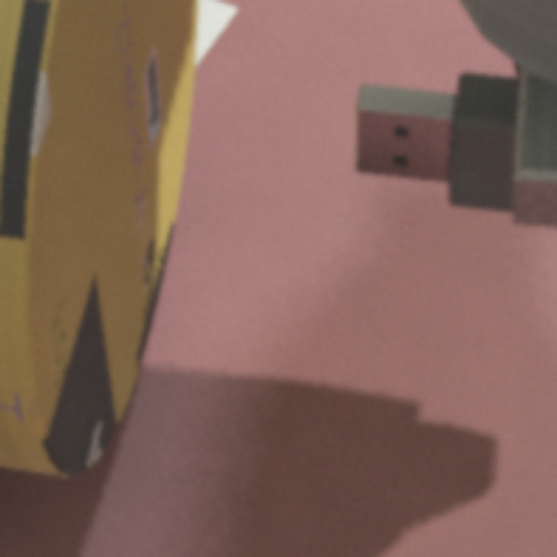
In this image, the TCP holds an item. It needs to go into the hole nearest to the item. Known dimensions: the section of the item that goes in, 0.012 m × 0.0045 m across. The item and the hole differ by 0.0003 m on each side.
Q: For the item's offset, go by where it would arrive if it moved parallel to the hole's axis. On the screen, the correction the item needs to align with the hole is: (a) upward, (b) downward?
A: (a) upward
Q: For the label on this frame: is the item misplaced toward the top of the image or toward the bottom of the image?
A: Bottom
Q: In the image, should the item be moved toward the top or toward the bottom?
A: Top
